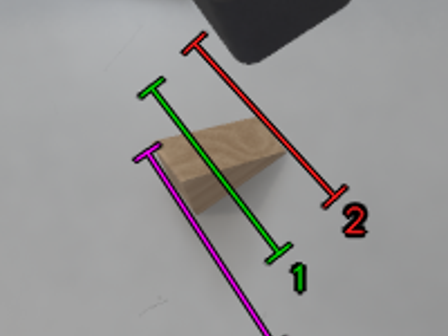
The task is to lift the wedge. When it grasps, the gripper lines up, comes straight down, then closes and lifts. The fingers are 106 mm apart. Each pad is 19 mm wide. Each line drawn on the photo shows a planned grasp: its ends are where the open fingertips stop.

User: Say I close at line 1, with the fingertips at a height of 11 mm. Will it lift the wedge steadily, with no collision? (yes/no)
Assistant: yes
